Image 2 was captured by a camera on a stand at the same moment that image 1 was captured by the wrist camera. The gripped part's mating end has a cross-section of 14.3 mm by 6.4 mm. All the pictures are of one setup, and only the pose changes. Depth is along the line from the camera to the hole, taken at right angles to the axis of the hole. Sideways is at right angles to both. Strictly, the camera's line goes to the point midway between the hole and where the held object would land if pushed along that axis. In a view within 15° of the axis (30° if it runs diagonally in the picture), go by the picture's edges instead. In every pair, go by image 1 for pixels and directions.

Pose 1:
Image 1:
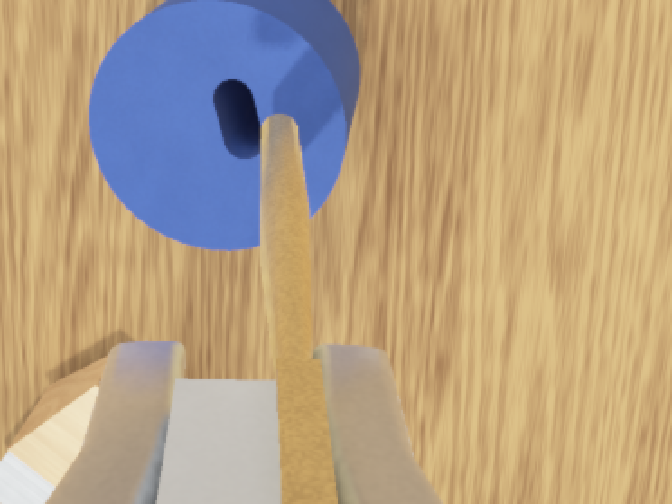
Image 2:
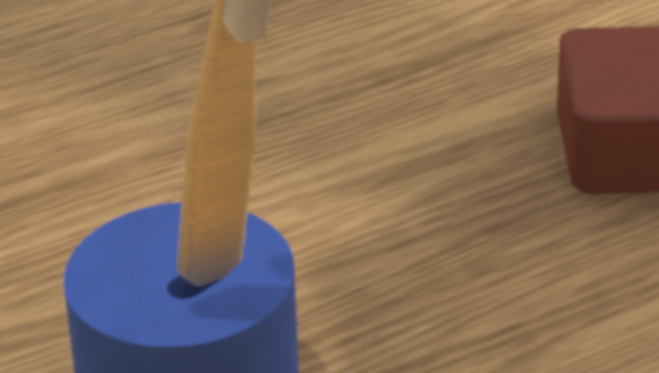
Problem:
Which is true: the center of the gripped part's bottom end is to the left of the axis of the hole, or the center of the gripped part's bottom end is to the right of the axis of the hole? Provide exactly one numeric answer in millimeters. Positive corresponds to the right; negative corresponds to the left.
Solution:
8.5
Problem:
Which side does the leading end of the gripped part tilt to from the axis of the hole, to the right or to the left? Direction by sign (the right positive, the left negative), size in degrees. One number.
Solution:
-8
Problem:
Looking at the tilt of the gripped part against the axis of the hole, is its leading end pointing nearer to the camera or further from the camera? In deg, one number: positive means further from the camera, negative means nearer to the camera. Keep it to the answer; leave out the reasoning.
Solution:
6
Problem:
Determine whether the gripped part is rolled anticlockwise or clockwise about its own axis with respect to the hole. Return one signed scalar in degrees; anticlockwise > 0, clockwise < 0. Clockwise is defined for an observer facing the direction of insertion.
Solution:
-15
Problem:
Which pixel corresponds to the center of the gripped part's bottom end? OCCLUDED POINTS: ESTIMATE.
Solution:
(278, 146)
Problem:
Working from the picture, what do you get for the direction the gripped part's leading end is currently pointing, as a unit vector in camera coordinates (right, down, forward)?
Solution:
[0.01, -0.20, 0.98]
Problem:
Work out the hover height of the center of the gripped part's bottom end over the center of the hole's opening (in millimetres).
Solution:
7.4 mm

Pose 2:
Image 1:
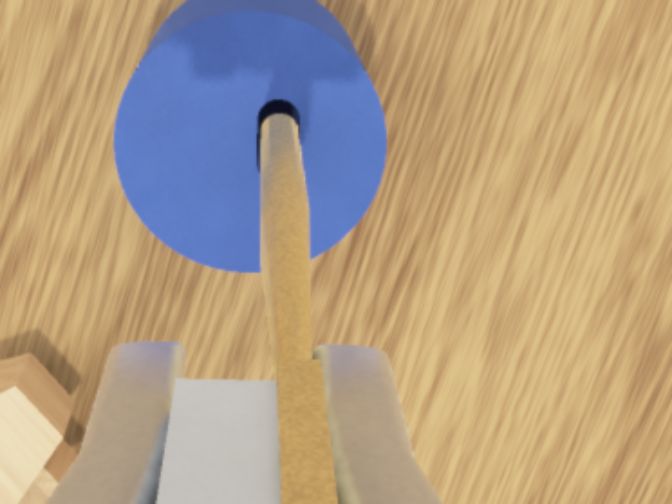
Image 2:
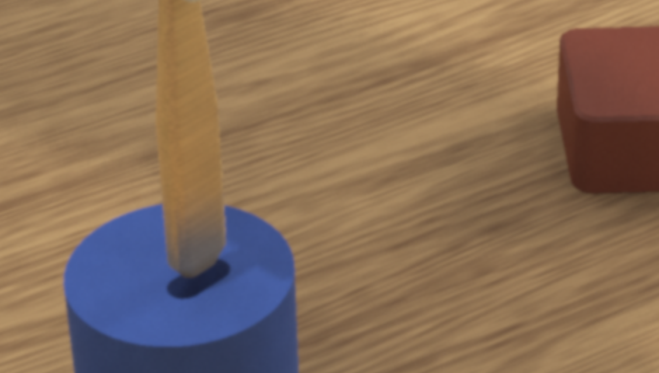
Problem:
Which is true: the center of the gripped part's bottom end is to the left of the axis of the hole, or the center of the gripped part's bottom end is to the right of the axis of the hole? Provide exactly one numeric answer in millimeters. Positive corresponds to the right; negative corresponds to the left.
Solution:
0.0
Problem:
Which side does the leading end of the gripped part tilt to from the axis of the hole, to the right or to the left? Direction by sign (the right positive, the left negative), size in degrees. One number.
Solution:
0
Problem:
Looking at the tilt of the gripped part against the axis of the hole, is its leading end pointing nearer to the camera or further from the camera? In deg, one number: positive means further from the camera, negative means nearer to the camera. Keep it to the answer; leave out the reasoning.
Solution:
0
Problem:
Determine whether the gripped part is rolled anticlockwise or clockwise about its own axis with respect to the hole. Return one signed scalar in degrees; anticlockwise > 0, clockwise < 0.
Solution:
0
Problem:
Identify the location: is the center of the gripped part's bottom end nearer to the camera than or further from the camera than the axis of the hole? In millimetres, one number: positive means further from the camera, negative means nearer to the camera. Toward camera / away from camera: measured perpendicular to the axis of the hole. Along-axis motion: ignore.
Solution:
0.0
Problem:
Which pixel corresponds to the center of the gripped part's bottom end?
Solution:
(278, 146)
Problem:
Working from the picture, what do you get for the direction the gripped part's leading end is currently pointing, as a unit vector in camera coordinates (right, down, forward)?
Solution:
[0.01, -0.20, 0.98]
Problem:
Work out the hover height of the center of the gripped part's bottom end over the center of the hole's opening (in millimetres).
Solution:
3.2 mm

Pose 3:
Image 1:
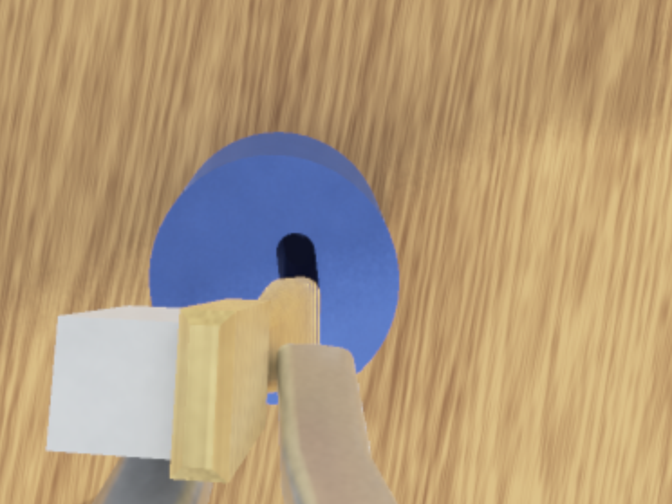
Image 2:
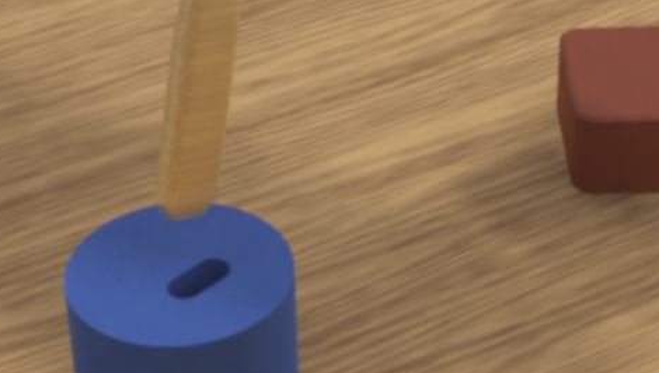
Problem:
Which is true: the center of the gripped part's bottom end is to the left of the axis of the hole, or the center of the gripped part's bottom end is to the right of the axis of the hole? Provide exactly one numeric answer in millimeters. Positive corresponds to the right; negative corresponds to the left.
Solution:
0.9
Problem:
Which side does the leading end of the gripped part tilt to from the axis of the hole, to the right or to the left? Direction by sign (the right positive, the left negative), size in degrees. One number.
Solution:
4
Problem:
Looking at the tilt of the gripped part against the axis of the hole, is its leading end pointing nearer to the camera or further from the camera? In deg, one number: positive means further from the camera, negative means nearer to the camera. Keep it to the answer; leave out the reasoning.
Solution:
15
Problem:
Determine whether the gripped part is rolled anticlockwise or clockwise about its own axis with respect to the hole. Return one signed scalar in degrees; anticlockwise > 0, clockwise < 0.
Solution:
-8
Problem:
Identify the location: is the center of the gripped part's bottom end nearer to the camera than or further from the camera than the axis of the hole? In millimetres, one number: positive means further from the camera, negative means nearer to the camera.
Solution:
3.1
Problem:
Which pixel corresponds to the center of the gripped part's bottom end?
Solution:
(302, 319)
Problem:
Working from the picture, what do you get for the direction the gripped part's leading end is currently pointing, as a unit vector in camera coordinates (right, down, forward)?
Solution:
[0.12, 0.24, 0.96]
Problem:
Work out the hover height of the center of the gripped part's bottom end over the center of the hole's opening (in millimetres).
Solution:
19.0 mm

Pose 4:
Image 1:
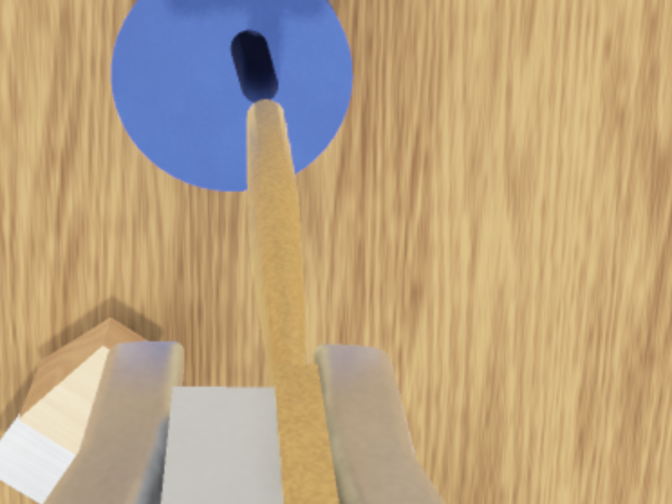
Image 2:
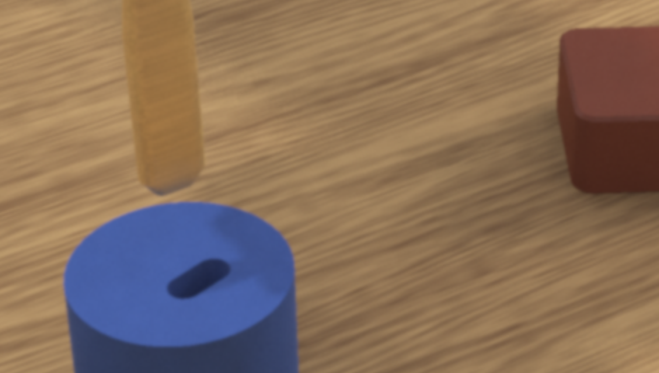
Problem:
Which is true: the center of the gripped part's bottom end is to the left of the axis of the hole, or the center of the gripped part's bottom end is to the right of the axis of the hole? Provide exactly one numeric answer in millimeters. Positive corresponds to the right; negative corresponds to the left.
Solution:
1.5
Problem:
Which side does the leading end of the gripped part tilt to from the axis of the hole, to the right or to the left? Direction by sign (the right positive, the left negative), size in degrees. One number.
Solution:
-1
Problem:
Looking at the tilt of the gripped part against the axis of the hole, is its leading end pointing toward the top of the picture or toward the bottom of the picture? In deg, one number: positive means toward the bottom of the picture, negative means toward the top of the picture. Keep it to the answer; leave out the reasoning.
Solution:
-1
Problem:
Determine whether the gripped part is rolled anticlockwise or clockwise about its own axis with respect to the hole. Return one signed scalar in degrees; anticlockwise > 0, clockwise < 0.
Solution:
-16
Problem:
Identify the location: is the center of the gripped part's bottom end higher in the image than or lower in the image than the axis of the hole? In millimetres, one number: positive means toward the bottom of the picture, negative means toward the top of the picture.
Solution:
4.8
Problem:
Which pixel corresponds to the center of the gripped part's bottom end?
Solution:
(264, 131)
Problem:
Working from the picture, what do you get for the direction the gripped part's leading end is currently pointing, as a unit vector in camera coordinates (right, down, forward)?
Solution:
[-0.02, -0.24, 0.97]
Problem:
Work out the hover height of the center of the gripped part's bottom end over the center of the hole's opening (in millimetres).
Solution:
26.8 mm

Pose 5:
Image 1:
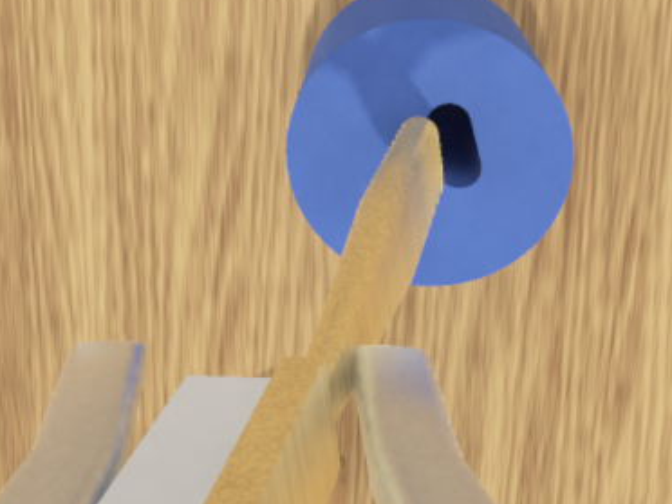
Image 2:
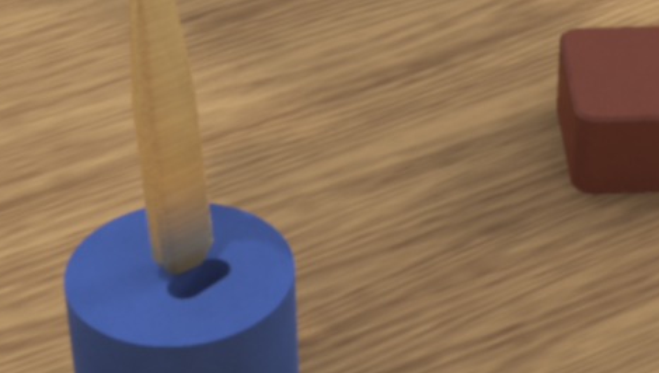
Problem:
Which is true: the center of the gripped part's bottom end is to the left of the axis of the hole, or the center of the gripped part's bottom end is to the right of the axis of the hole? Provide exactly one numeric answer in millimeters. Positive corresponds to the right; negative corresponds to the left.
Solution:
-4.9
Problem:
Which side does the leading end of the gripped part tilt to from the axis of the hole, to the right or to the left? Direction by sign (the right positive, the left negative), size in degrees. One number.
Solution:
9
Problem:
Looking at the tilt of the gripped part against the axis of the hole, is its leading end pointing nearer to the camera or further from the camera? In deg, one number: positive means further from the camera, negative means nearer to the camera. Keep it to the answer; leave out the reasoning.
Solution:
3
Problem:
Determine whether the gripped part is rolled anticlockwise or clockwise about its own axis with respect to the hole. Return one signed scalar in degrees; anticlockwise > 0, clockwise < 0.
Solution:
-6
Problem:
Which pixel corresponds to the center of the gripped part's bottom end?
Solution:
(425, 150)
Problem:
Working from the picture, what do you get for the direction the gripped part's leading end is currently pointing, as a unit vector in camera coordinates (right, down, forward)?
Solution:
[0.31, -0.20, 0.93]
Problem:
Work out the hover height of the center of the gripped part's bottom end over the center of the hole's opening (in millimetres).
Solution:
0.6 mm
